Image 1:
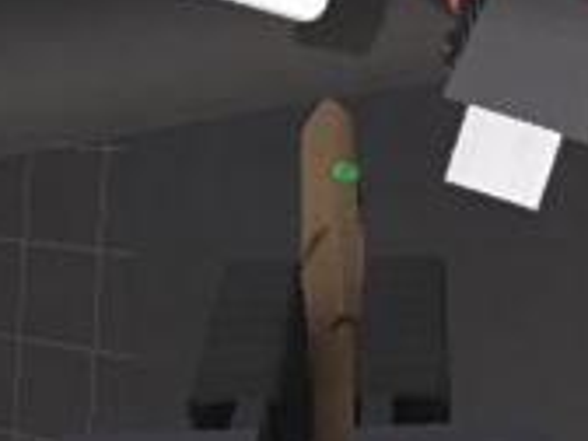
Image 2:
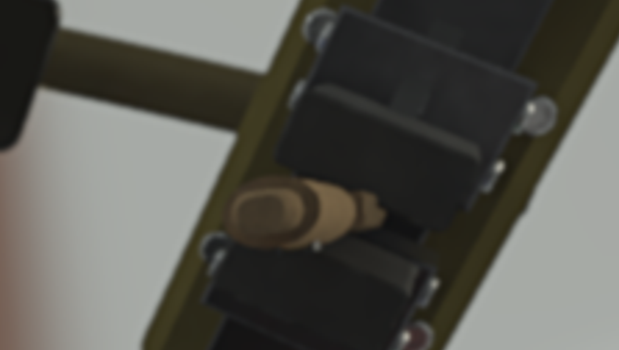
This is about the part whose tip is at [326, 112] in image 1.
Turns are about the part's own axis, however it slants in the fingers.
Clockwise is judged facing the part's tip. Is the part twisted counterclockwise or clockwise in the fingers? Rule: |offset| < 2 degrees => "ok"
counterclockwise
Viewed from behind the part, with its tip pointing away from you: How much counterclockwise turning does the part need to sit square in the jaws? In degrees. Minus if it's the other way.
+31
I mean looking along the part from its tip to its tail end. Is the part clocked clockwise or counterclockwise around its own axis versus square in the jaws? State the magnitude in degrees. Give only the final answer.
counterclockwise, 31 degrees
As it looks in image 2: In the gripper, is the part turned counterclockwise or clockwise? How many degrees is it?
counterclockwise, 31 degrees
